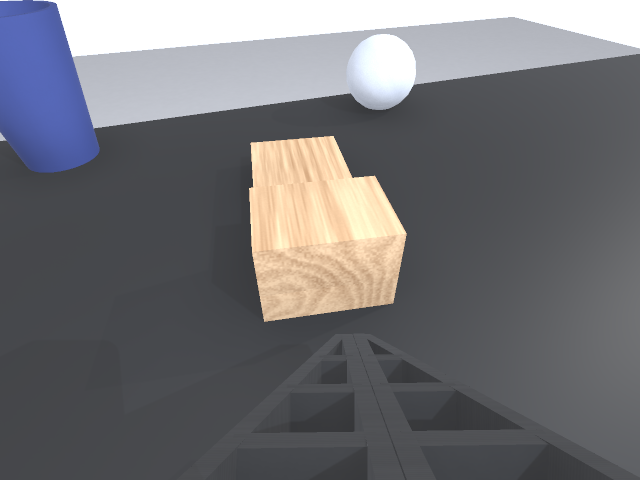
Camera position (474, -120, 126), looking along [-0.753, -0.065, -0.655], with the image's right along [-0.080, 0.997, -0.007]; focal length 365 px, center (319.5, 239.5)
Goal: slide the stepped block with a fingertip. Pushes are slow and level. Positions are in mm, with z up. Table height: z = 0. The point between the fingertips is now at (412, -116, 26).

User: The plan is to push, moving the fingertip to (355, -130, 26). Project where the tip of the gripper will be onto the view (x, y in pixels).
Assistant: (320, 236)

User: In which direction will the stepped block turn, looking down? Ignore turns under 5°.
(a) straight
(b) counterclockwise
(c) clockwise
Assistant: a

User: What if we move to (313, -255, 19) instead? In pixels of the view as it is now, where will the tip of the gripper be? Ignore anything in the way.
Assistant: (99, 185)

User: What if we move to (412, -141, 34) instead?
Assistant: (268, 335)
